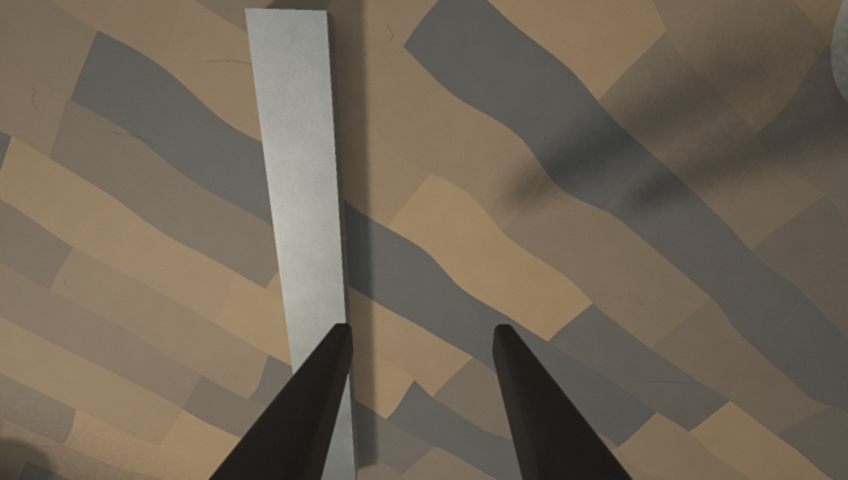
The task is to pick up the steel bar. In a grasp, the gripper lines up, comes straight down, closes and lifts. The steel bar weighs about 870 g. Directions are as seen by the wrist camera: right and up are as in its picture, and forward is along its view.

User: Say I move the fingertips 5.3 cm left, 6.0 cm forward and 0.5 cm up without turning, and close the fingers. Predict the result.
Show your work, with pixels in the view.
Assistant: Open fingertips: [275, 301] and [374, 301]
Their height above the table: 0.7 cm
Way in: clear.
The fingers overlap it by 0.6 cm from their tips.
Width at the pads: 3.1 cm
Once gripped, the pads press on it head-on.
Weight: about 870 g
Center of mass: [317, 303], 0.2 cm horizontally from the middle of where it's gripped
The pads can hold that.
Answer: It's held firmly, and lifts cleanly.
